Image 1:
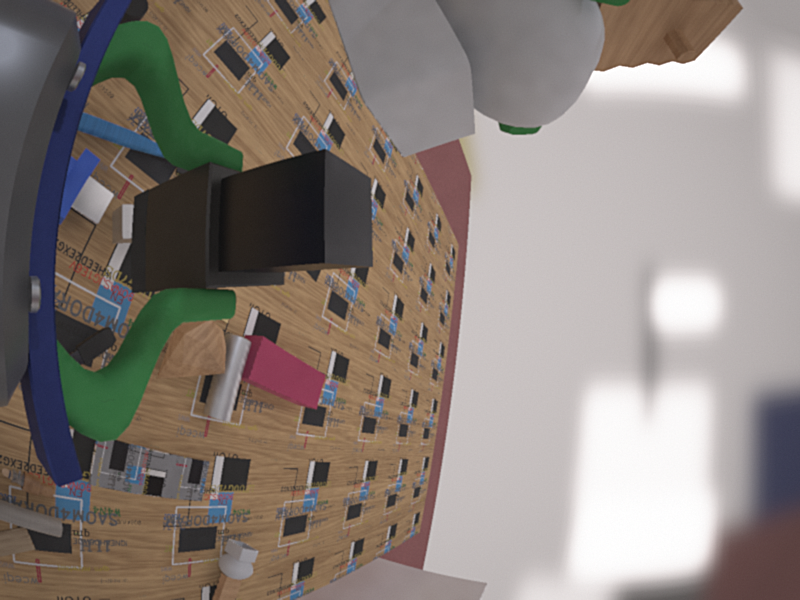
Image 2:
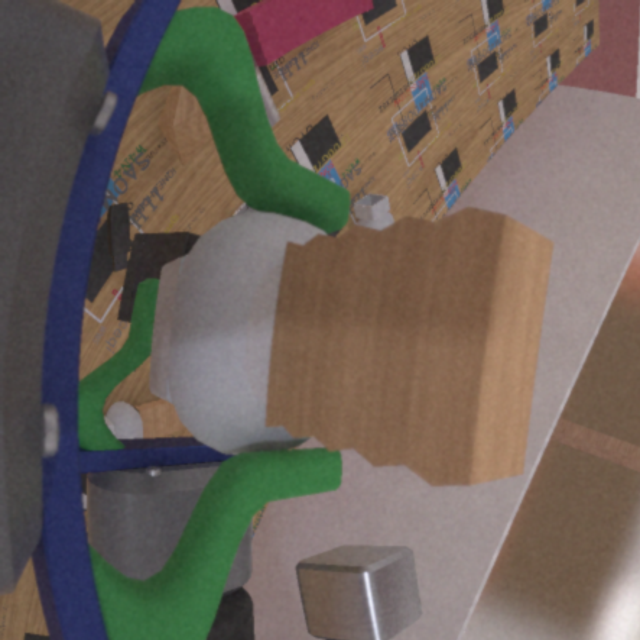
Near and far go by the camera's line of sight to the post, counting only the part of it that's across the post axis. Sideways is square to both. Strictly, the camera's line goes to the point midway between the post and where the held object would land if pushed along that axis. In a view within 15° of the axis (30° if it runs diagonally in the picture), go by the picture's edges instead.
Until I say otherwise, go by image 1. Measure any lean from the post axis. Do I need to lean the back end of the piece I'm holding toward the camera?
Yes.
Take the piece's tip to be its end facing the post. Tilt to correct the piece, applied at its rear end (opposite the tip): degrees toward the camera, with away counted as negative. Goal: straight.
11°
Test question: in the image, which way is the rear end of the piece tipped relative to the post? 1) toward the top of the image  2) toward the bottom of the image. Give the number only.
1
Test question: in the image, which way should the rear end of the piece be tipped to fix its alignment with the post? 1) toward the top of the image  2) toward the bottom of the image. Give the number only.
2
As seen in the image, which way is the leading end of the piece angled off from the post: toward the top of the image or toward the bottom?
bottom
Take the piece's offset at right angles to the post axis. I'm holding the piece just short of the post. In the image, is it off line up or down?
up
